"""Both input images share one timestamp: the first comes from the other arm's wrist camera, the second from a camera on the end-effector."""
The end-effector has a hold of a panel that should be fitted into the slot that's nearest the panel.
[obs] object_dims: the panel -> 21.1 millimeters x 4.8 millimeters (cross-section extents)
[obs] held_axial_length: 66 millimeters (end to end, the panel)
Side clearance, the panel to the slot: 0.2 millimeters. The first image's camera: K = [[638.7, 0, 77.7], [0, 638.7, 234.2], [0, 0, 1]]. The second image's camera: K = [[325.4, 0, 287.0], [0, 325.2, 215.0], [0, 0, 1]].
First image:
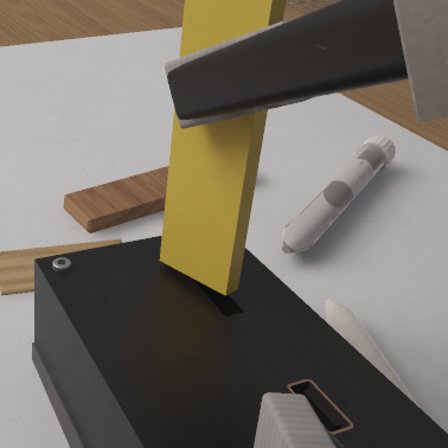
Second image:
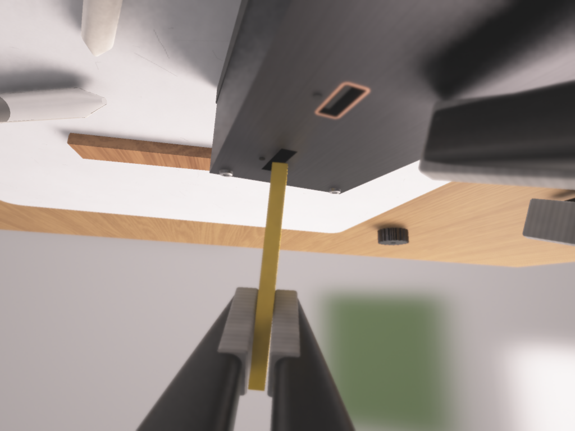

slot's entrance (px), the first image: [211, 287]
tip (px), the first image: [197, 274]
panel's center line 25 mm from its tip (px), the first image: [209, 182]
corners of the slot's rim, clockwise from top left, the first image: [180, 265], [197, 262], [244, 311], [225, 316]
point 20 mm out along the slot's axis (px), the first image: [224, 218]
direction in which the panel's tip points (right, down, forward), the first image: [-0.02, 0.88, 0.47]
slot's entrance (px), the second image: [277, 161]
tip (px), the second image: [280, 171]
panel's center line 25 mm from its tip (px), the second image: [272, 245]
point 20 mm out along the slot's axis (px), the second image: [273, 221]
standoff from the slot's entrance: 2 mm
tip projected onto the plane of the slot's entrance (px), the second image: [280, 165]
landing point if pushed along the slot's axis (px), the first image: [196, 281]
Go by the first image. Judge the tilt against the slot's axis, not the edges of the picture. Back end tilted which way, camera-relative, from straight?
Away from the camera.
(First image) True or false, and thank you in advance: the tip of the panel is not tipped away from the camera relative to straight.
True
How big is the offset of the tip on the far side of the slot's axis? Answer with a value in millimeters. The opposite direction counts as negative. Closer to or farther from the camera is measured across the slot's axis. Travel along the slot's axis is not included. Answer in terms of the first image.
2
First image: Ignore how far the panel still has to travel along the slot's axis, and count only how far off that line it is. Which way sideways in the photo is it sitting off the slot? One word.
left
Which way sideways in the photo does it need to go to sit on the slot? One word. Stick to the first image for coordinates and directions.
right
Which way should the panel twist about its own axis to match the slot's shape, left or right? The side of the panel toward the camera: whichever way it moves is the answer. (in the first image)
left
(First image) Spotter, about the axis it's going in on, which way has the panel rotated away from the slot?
Counterclockwise
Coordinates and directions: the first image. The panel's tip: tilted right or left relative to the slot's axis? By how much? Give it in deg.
2.0° right
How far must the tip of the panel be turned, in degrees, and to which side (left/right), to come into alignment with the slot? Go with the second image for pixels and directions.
2.1 degrees, left
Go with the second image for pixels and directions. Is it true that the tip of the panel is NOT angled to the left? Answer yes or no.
yes
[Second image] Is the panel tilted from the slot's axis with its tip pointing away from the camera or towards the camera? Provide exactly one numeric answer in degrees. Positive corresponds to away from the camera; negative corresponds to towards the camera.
-4.0
